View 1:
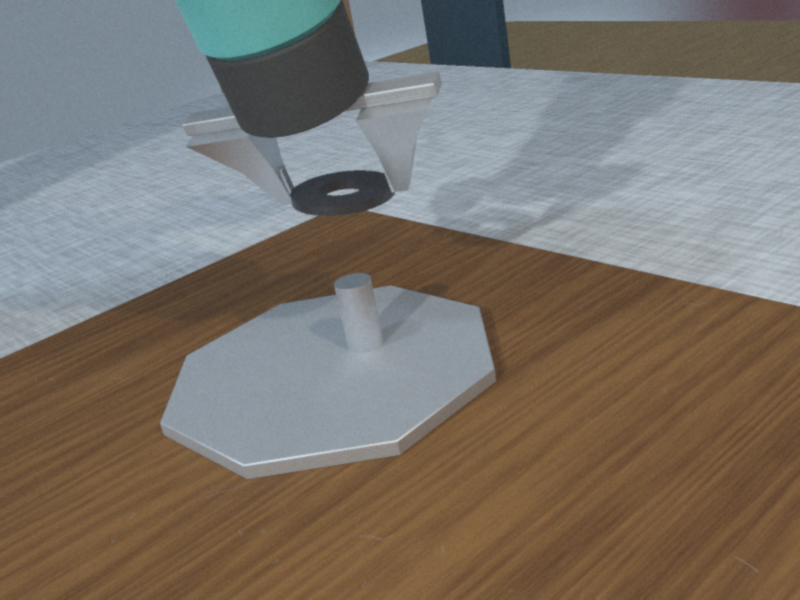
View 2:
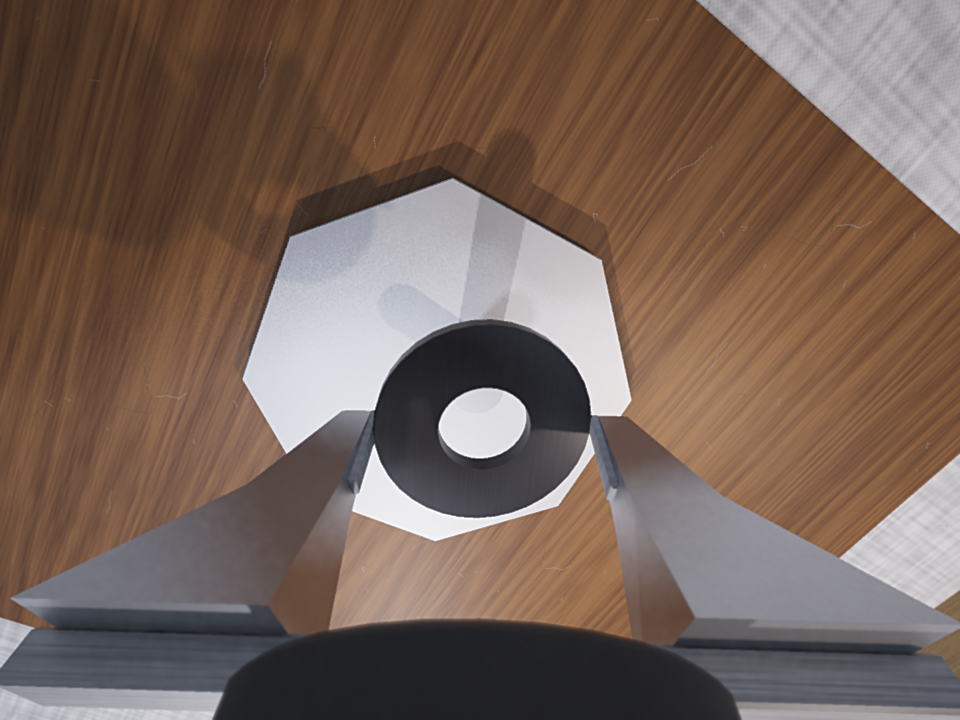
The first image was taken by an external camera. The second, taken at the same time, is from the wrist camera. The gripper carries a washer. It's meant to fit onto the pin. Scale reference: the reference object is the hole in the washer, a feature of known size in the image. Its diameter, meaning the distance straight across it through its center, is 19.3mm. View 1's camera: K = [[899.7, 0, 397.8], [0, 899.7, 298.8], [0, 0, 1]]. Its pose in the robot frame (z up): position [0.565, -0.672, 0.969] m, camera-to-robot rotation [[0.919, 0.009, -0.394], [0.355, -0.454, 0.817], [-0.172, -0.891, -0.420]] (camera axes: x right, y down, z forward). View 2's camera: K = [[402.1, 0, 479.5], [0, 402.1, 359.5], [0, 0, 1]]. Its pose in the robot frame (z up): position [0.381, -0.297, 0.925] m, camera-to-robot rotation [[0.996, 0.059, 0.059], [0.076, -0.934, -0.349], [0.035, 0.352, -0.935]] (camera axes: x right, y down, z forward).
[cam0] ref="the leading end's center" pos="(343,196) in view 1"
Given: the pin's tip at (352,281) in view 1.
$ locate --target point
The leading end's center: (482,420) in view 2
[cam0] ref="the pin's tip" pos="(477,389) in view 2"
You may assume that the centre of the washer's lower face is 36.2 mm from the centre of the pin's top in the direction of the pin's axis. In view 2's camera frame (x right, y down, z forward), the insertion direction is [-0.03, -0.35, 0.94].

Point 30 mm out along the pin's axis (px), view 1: (338,218)
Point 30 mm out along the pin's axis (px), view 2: (480,442)
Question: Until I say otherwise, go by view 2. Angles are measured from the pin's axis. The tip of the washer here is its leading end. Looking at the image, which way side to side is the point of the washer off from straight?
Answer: Left
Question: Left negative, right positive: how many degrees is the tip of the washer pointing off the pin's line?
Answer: -4°
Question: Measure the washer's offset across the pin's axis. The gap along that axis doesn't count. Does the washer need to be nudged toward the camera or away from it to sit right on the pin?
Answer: Away from it
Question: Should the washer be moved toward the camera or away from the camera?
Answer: away from the camera
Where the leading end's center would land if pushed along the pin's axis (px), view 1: (359,271)
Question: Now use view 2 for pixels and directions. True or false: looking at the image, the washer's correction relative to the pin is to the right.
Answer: False
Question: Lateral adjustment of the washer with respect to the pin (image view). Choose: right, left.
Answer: Left
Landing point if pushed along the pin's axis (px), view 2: (477,361)
